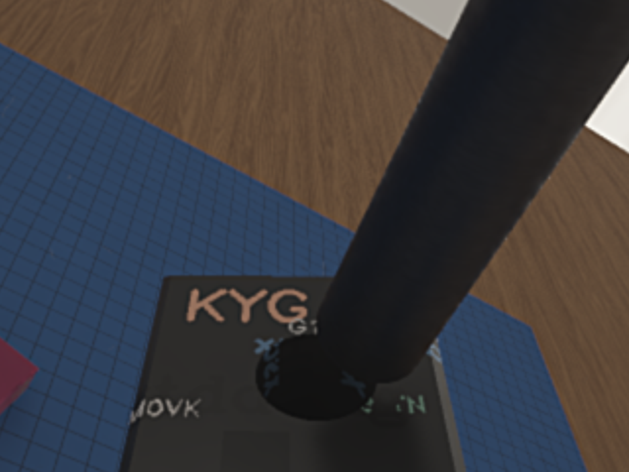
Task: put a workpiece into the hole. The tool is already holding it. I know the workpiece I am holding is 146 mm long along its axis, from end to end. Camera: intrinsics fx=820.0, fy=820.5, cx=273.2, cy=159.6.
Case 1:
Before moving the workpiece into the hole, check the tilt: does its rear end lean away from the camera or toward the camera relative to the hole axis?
toward
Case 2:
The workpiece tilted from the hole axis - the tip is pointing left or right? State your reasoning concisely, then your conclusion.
Tip at x=369, y=332
30 mm back along its center line: x=499, y=109
If it were straight, that would be at x=388, y=40
The difference has a component of 106.2 px right
At about 13.42 px/mm, that's 106.2 / 13.42 = 7.9 mm
Its rear end leans asin(7.9 / 30) = 15° that way, so its tip points left
So: left
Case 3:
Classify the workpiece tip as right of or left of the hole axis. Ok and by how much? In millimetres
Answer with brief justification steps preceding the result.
Tip at x=369, y=332, hole at x=316, y=374
Gap along the axis ≈ 6.5 mm
Pushed straight in, it lands at x=366, y=382
Its miss has a component of 50.7 px right
Scale that way ≈ 9.88 px/mm
Offset = 50.7 / 9.88 = 5.1 mm
So: 5.1 mm right
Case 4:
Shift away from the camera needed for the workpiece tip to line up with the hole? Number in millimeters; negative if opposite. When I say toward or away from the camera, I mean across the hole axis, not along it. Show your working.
Tip at x=369, y=332, hole at x=316, y=374
Gap along the axis ≈ 6.5 mm
Pushed straight in, it lands at x=366, y=382
Its miss has a component of 4.3 px toward the camera
Scale that way ≈ 7.04 px/mm
Offset = 4.3 / 7.04 = 0.6 mm
So: 0.6
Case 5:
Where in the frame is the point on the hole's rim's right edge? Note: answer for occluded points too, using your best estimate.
x=377, y=378
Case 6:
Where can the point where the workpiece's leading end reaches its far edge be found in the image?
x=374, y=288
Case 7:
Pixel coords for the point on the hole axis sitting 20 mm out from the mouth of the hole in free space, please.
x=319, y=209
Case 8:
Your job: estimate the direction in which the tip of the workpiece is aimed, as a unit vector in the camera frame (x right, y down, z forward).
[-0.23, 0.68, 0.70]
